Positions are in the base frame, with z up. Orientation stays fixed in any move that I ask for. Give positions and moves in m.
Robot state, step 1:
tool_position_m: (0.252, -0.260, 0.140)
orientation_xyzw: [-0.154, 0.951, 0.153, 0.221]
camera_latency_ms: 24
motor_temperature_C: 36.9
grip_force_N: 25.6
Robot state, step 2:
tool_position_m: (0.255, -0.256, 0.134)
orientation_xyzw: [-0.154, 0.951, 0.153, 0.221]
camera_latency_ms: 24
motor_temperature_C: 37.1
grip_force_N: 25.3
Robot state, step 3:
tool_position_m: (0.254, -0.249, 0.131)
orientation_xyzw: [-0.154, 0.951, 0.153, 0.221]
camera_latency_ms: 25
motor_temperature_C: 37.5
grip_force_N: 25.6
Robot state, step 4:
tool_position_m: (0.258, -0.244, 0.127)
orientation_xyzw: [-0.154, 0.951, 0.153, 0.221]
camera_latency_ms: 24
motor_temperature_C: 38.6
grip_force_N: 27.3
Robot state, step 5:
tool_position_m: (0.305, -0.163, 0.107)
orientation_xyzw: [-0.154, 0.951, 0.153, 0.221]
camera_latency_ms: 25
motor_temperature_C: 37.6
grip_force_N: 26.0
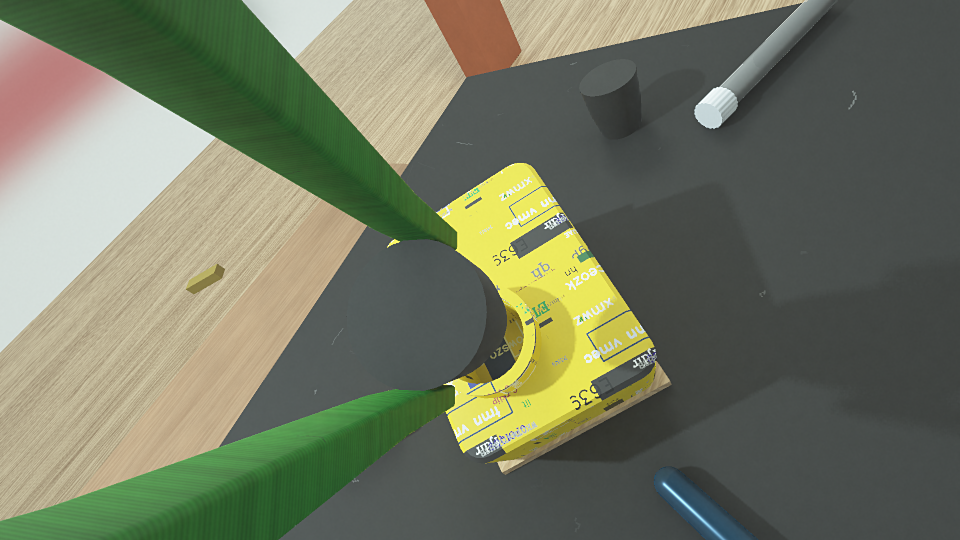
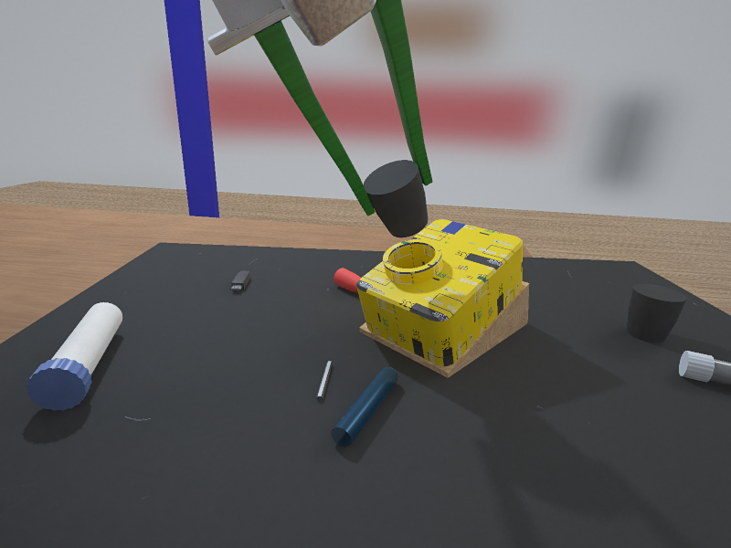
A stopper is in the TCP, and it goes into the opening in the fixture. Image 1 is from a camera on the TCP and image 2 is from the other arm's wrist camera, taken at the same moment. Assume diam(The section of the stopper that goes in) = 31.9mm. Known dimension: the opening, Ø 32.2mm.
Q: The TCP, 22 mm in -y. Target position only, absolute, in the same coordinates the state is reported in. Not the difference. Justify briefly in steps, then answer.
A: Now at (0.305, -0.163, 0.107)
Move by (0.000, -0.022, 0.000)
x: 0.305 + 0.000 = 0.305
y: -0.163 - 0.022 = -0.185
z: 0.107 + 0.000 = 0.107
Answer: (0.305, -0.185, 0.107)
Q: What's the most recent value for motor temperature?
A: 37.6 C
